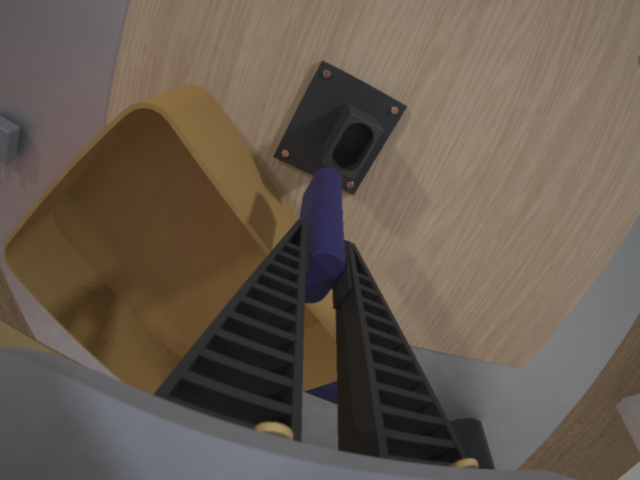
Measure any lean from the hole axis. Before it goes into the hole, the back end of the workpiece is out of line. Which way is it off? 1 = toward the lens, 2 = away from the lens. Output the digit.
2
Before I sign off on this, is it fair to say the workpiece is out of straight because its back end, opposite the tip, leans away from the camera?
Yes
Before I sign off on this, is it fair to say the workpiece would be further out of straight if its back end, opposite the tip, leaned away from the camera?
Yes
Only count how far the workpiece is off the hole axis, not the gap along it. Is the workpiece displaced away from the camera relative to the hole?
Yes
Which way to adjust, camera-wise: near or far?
Near.
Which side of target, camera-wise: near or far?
Far.
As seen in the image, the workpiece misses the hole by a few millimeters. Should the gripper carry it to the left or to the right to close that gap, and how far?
To the right, 16 mm
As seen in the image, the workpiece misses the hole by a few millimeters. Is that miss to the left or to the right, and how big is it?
To the left, 16 mm
